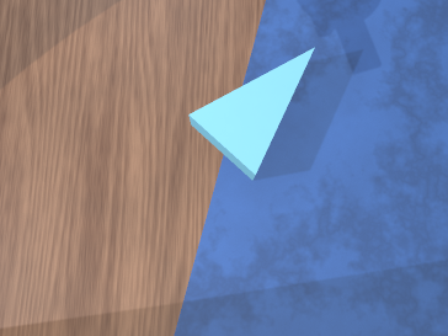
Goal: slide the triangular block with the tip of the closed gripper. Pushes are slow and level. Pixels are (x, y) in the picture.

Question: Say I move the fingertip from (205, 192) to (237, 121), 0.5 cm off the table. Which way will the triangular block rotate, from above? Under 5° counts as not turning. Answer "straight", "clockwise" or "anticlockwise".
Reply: clockwise
